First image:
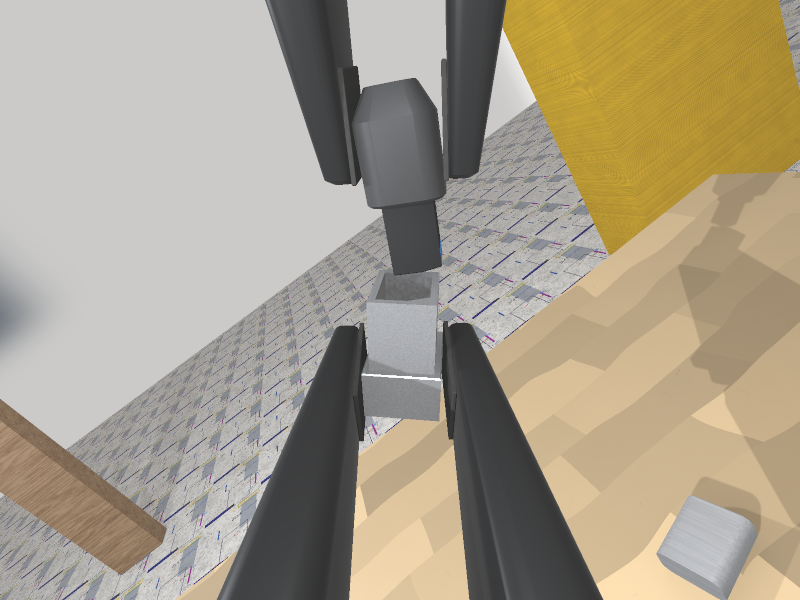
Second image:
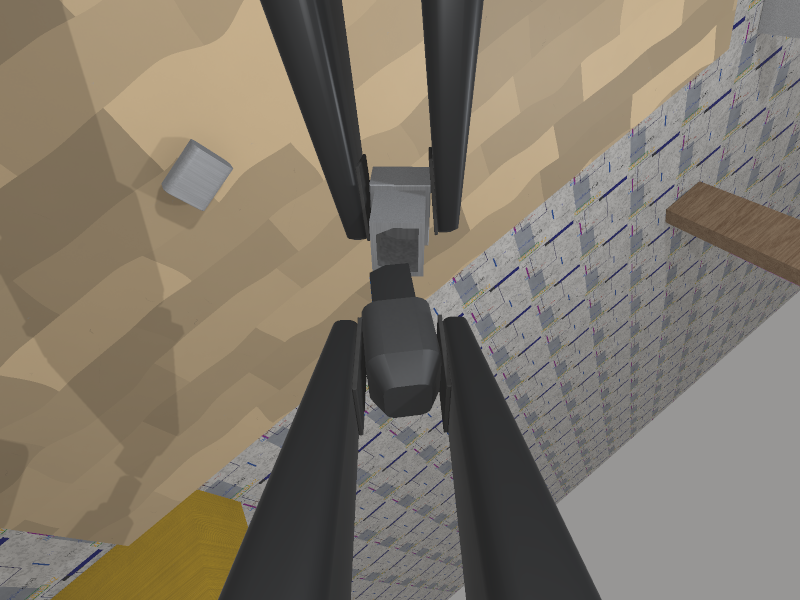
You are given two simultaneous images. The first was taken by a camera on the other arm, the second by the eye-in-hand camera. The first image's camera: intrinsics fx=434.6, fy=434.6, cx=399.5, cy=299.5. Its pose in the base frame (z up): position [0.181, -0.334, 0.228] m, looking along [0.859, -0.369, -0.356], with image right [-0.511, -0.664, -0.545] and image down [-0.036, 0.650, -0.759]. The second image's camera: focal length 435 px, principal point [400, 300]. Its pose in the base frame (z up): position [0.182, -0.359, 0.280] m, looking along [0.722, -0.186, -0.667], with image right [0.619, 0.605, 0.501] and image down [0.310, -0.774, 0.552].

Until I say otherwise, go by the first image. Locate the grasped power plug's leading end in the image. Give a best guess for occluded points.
[419, 262]
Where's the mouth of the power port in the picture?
[405, 286]
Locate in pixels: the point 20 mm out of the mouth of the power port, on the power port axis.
[406, 191]
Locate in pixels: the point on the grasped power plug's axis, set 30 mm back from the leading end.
[397, 125]
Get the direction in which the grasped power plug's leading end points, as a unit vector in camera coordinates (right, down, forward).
[0.17, 0.91, 0.39]
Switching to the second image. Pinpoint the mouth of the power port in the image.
[397, 250]
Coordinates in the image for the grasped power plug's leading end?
[389, 283]
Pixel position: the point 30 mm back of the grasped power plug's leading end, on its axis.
[403, 372]
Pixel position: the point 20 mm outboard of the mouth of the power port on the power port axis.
[392, 303]
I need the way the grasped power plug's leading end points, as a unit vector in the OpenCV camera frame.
[-0.12, -0.70, 0.71]
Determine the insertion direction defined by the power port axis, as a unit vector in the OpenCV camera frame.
[0.05, -0.68, 0.73]
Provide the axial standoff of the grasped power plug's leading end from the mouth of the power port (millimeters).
1.6 mm
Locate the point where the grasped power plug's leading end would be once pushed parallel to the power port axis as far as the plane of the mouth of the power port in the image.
[390, 279]
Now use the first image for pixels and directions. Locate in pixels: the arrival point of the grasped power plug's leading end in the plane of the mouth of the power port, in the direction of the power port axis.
[419, 269]
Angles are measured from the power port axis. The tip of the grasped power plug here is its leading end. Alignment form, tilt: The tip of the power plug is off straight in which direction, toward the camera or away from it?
The tip is off straight by 2.5° toward the camera.
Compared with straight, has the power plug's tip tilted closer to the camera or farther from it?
Closer to the camera.
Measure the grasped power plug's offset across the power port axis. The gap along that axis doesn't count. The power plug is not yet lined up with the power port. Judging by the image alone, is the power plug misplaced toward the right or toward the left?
Toward the right
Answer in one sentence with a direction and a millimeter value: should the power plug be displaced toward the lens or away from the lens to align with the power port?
It should be displaced 9.7 mm toward the lens.
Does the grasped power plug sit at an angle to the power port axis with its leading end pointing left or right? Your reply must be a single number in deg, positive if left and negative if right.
-9.6
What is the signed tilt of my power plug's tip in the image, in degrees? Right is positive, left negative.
9.6°
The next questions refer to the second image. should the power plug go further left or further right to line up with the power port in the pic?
further right
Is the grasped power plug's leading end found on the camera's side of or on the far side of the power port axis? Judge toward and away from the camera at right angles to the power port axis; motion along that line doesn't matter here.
far side
